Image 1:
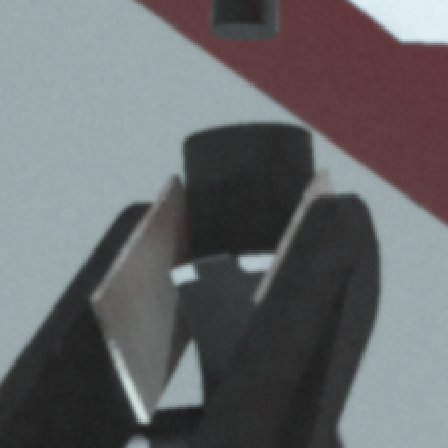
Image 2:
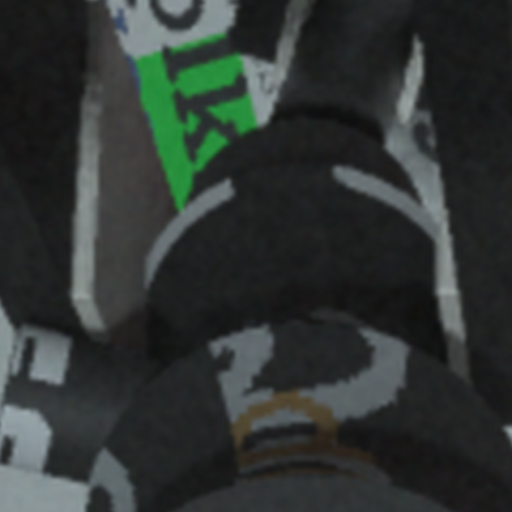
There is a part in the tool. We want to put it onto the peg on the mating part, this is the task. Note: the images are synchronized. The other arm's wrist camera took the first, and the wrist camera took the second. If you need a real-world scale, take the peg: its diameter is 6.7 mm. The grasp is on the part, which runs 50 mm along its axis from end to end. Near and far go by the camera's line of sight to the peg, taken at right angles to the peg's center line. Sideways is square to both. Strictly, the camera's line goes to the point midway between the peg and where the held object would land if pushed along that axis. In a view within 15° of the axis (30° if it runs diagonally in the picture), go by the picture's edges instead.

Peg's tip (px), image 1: (244, 32)
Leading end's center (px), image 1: (247, 136)
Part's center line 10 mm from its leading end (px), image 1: (254, 234)
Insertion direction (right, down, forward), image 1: [0.02, -0.99, 0.16]
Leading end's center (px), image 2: (304, 237)
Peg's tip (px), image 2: (324, 142)
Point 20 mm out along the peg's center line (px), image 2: (280, 275)
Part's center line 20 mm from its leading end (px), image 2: (308, 385)
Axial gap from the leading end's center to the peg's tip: 10.4 mm
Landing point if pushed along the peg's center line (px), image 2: (326, 171)
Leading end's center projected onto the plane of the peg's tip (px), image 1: (250, 36)

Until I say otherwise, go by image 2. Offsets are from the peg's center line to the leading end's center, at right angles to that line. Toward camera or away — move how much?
1.5 mm toward the camera.

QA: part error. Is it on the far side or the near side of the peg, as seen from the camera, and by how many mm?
Far side, 1.5 mm

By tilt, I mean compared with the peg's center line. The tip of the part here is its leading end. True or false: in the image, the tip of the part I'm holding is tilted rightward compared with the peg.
False

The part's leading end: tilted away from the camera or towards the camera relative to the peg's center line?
Away
